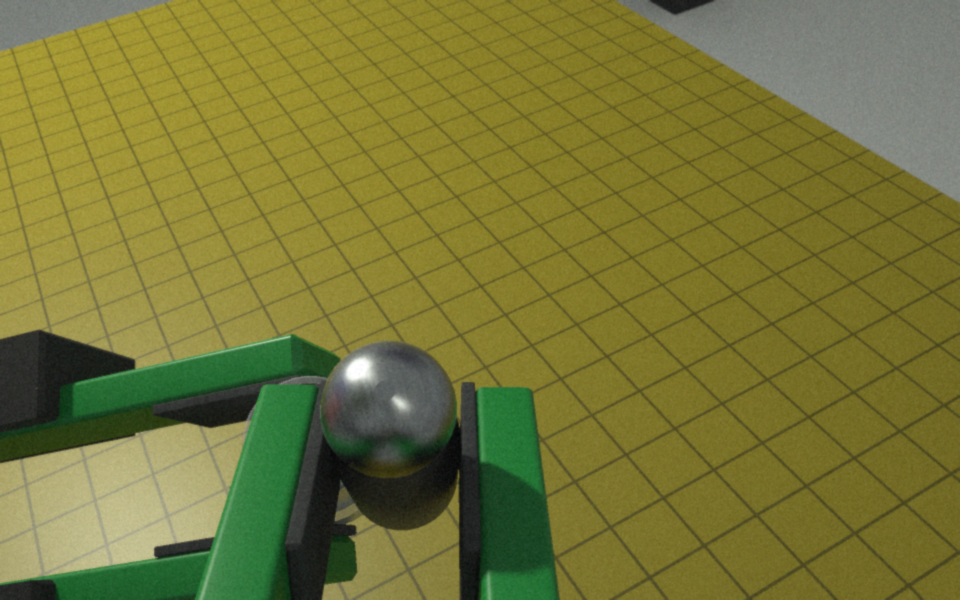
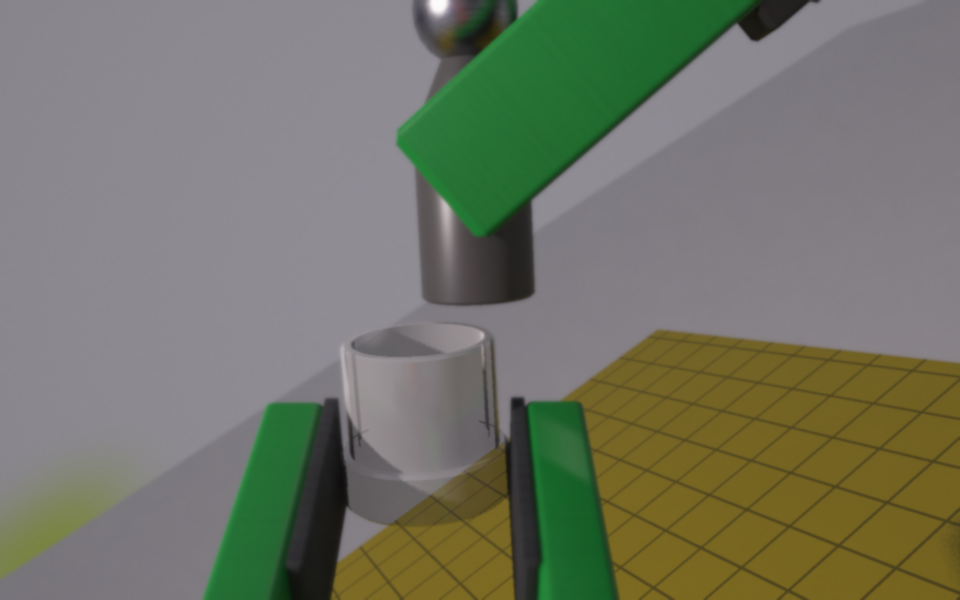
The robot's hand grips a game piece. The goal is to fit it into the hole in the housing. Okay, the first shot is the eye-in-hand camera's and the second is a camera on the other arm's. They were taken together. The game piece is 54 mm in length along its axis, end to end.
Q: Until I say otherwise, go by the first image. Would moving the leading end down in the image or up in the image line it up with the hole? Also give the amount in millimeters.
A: Up, 7.2 mm

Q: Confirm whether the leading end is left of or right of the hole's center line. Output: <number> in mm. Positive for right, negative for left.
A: 17.6

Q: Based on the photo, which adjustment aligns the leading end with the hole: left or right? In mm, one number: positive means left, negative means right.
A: 17.6

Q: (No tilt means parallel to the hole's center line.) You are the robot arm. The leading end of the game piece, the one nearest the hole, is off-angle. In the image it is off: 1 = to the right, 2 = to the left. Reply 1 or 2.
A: 2

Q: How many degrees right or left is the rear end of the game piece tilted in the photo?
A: 3° right.

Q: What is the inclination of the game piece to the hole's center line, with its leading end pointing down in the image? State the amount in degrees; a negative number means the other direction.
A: 0

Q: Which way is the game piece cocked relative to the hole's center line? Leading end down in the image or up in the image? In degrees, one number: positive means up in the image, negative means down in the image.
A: 0
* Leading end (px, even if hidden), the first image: x=403, y=474
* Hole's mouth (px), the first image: x=305, y=436
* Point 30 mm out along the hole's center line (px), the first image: x=267, y=391
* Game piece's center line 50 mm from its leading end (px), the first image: x=386, y=399
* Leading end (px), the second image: x=478, y=296
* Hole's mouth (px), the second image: x=417, y=339
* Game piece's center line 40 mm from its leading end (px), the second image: x=466, y=47
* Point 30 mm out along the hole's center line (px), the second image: x=403, y=133
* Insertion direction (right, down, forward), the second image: [0.05, 0.98, 0.20]
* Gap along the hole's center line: 2.5 mm
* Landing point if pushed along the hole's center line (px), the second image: x=479, y=311
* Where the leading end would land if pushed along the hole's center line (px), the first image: x=404, y=477

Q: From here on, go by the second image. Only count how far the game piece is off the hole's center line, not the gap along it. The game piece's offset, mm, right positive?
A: 9.9 mm

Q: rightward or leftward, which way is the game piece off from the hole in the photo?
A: rightward
